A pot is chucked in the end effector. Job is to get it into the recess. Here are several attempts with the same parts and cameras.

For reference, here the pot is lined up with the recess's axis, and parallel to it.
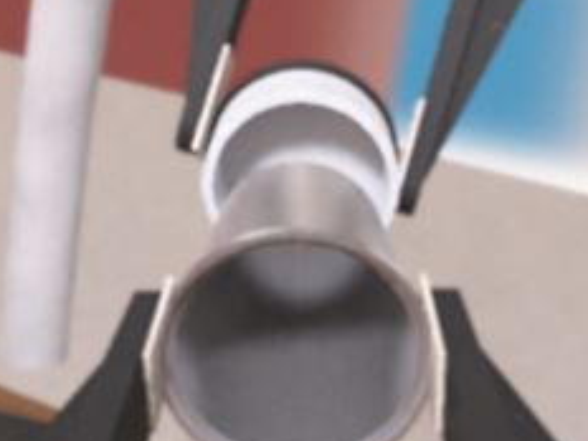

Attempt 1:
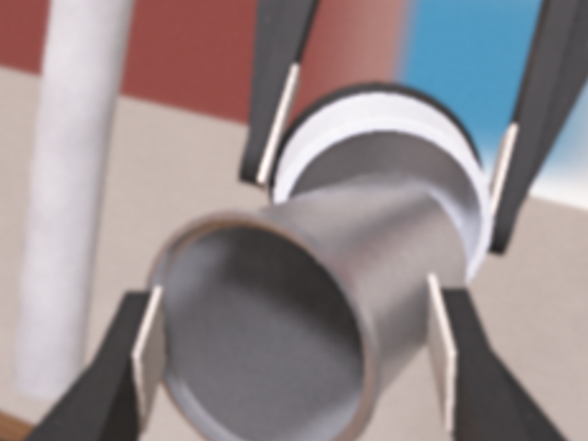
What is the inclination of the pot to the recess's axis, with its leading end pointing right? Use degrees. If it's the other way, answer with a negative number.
29.4
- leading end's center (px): [386, 257]

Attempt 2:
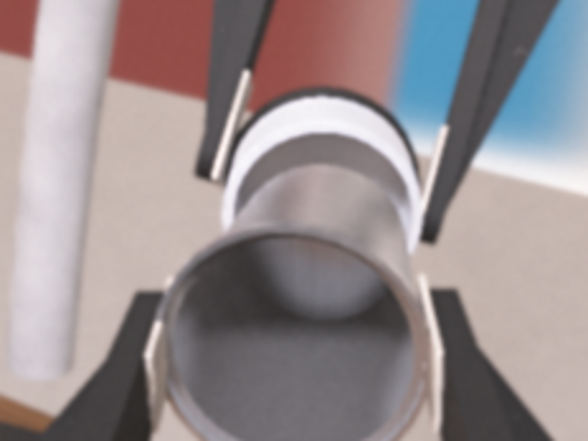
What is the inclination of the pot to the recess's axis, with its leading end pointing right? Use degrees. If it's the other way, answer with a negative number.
6.4
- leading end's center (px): [322, 245]

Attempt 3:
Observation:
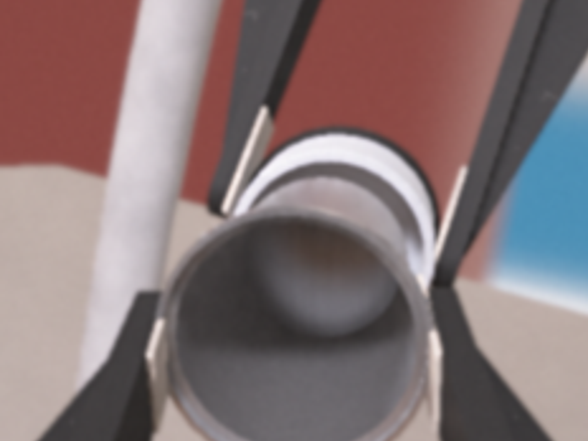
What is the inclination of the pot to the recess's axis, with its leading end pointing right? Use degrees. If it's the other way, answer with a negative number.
0.0
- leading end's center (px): [322, 260]

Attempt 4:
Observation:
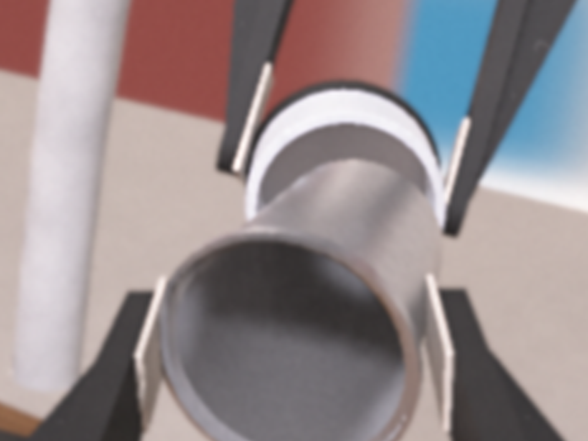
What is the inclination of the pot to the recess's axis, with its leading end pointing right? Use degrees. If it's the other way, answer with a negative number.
17.1
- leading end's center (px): [358, 241]

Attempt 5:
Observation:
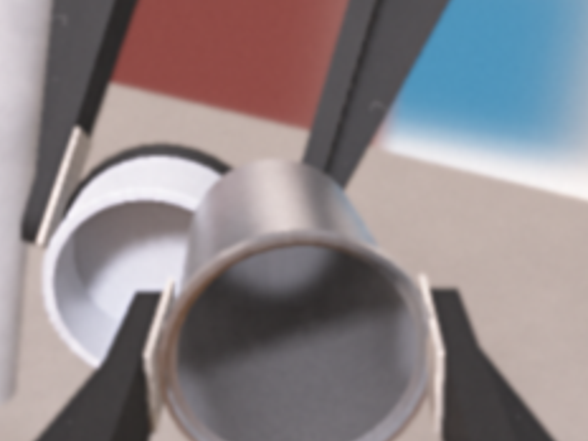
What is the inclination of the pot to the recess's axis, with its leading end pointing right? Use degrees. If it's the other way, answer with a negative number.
-7.0
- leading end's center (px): [273, 239]

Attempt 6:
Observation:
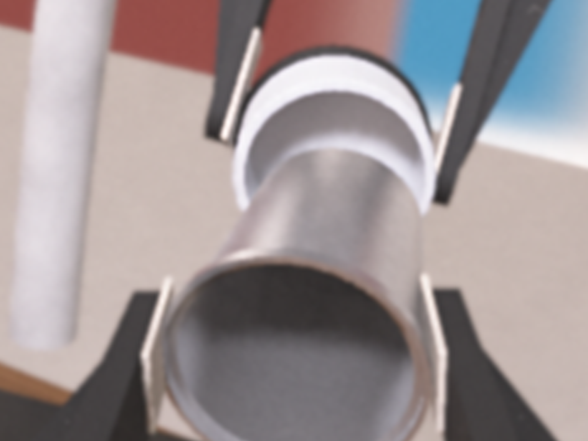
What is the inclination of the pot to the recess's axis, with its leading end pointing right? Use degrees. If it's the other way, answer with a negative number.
10.4
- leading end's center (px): [337, 225]

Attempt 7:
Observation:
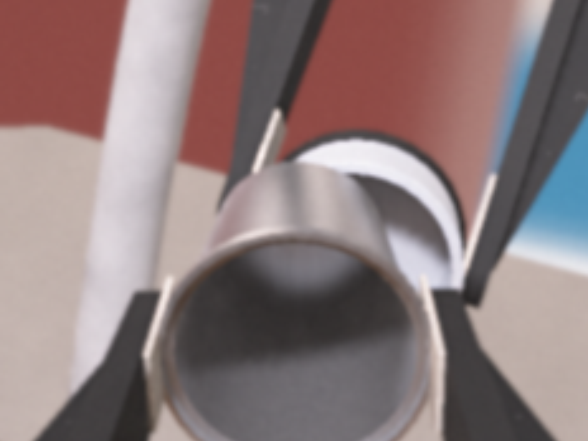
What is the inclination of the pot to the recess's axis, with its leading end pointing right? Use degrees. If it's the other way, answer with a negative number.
-6.8
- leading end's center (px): [299, 241]
